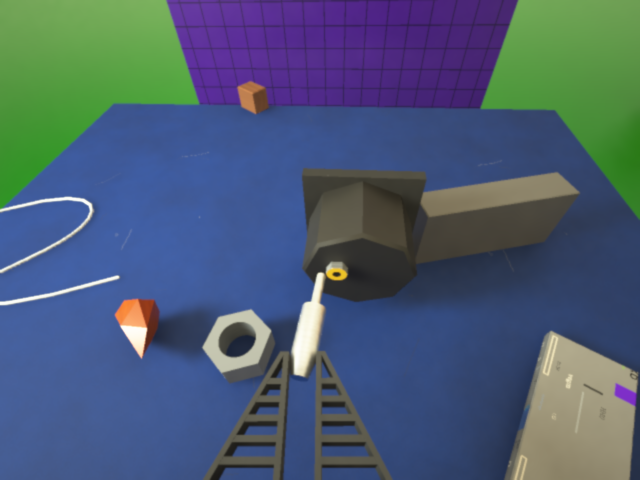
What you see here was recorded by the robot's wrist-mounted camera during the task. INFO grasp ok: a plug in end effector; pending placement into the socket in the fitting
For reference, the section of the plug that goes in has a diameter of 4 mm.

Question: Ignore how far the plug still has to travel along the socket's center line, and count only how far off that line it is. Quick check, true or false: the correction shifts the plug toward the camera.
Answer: False

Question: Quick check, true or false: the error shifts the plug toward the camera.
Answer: True

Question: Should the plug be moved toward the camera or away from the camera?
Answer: away from the camera

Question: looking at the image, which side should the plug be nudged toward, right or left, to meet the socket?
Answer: right

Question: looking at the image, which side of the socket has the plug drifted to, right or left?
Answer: left

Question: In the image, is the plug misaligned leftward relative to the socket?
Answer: Yes

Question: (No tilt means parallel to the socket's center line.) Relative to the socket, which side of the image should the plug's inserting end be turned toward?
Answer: Left

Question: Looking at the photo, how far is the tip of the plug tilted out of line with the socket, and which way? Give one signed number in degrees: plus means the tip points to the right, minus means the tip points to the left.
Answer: 5°
